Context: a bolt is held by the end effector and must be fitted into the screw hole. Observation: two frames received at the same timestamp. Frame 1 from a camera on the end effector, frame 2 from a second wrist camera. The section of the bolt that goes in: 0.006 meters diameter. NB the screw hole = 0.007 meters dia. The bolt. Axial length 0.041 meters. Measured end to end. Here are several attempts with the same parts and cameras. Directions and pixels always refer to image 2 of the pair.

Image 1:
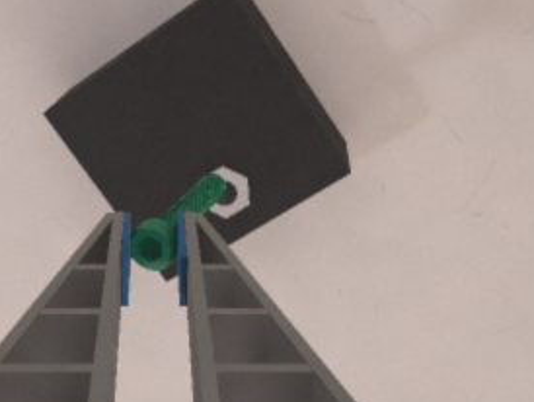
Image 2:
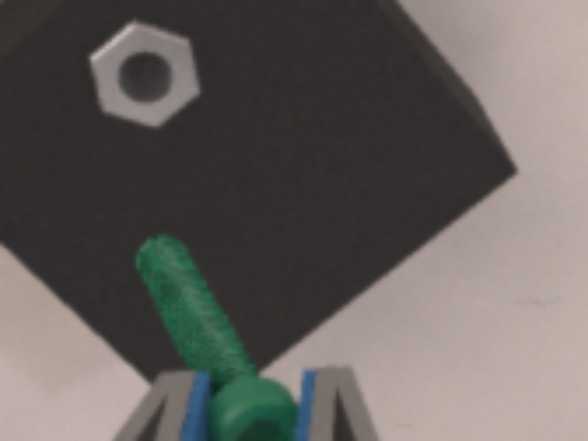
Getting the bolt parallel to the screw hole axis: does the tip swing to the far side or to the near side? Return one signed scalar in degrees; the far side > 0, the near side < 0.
0
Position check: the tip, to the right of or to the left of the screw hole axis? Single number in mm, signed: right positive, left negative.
0.9
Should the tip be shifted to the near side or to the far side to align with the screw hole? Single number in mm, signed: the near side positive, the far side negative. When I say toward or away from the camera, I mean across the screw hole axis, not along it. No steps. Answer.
11.6
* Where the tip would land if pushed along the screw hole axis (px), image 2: x=156, y=162
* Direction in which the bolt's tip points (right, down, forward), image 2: [-0.35, -0.39, 0.85]

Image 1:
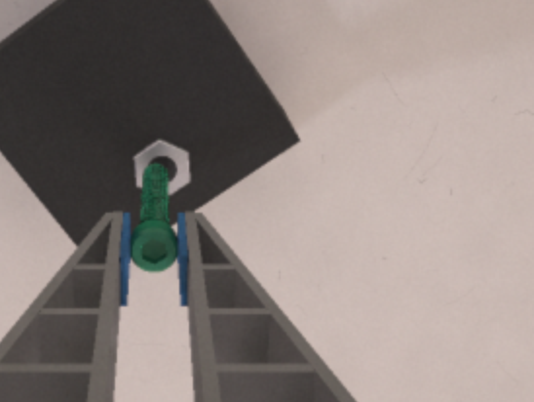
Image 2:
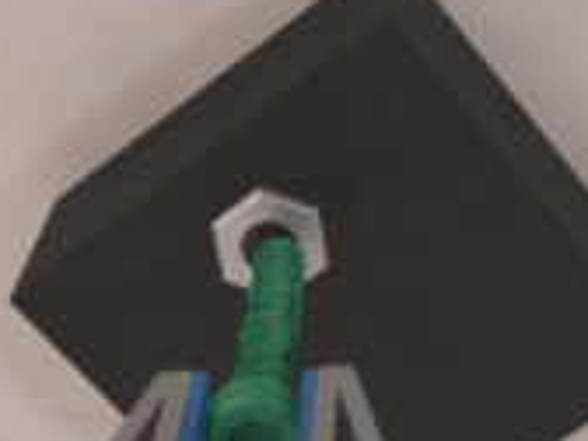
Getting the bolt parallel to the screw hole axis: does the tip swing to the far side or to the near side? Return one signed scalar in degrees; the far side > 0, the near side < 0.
-2
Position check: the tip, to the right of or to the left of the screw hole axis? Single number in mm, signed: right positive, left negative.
1.5
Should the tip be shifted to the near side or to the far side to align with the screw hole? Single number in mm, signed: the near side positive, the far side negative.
-0.4
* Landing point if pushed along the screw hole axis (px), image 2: x=282, y=247
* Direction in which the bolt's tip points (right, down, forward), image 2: [-0.01, -0.38, 0.93]

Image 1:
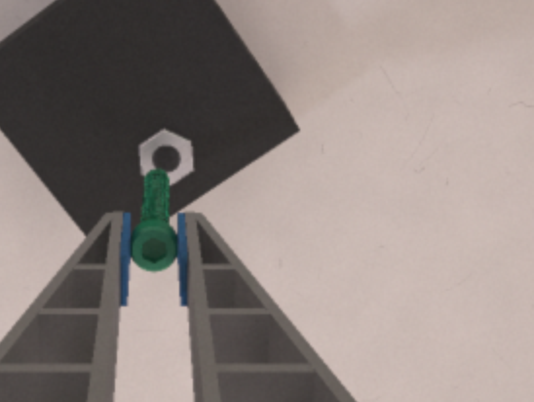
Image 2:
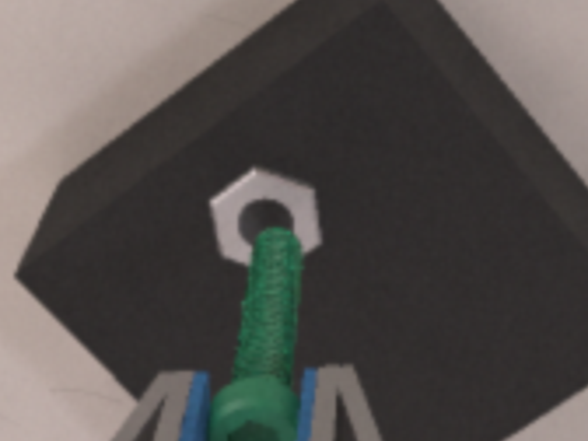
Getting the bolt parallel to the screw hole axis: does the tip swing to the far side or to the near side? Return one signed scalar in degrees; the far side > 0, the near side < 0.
0
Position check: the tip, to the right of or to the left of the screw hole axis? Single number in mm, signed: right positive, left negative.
1.9
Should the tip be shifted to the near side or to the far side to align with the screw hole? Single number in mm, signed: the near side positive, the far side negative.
-2.2
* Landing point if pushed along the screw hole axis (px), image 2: x=283, y=210
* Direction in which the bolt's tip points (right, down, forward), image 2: [-0.02, -0.41, 0.91]

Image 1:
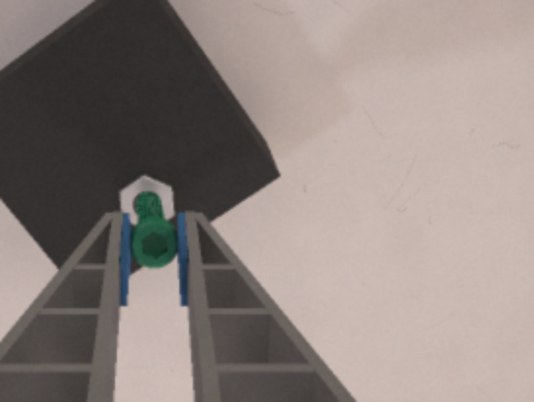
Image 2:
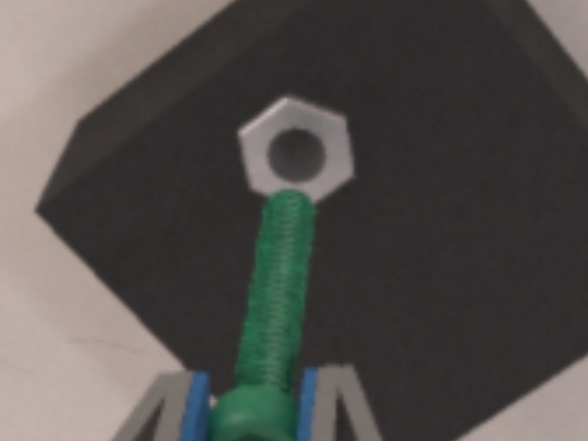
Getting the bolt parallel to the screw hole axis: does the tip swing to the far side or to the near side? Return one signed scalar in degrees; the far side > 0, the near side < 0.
9
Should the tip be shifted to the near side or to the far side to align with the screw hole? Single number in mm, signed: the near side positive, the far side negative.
3.3
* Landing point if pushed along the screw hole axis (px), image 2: x=294, y=181
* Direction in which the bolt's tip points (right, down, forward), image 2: [0.02, -0.55, 0.83]

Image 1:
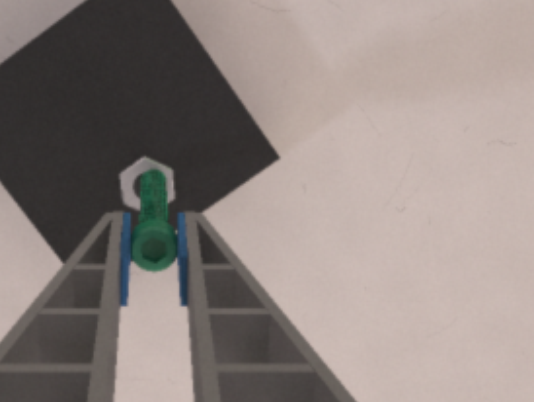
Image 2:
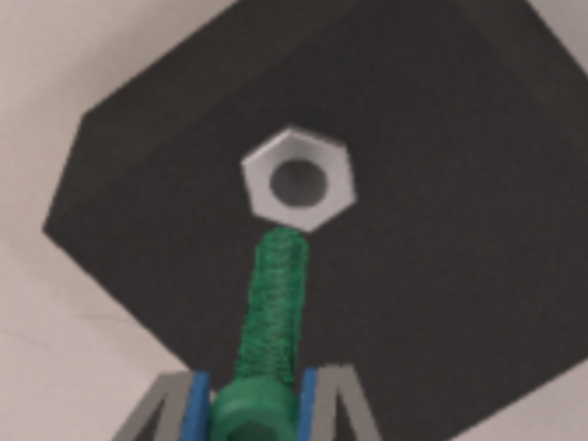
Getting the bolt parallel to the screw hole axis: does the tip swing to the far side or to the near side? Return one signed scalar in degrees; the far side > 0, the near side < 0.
-7
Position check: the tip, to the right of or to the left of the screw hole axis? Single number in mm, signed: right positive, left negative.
-0.9
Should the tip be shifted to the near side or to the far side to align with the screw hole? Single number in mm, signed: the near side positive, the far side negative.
3.5
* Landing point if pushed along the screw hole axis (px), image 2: x=288, y=208
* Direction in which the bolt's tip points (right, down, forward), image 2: [0.00, -0.41, 0.91]
